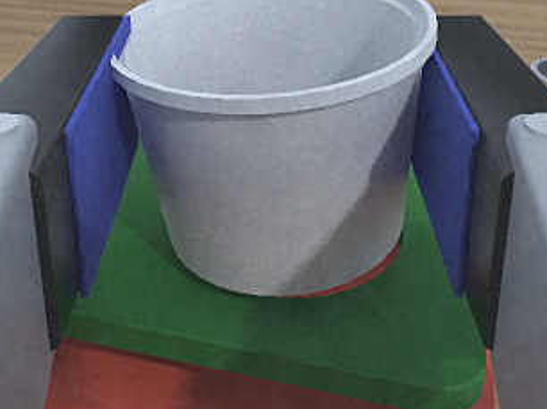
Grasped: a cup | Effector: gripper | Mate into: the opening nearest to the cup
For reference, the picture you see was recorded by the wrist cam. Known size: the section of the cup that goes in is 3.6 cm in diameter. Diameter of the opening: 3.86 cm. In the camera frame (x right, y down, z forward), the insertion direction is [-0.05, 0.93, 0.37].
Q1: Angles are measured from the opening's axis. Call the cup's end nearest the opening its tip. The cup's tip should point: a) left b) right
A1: a
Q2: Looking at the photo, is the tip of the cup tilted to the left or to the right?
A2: To the right.
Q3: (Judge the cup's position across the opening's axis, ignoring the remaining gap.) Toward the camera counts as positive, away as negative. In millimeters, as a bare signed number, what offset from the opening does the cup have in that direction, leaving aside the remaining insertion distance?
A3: 6.2
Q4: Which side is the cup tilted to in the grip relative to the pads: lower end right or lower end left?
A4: right
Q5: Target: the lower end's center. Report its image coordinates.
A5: (285, 215)
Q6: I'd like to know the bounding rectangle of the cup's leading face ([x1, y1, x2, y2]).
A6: [170, 154, 402, 296]
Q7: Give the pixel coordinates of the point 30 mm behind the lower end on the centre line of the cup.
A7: (271, 38)
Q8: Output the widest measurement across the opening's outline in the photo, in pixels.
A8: 235 px
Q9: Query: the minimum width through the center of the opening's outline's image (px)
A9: 140 px
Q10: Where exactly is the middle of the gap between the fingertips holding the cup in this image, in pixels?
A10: (271, 80)
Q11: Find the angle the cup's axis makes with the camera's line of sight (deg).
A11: 54 degrees
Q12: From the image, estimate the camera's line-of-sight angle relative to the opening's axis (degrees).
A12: 55 degrees
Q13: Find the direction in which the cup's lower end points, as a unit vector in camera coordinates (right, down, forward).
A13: [0.08, 0.92, 0.38]
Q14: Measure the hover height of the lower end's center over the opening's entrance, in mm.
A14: 4.7 mm
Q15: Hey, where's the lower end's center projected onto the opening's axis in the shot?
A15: (287, 193)
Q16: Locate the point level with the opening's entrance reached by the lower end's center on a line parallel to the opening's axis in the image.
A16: (284, 240)
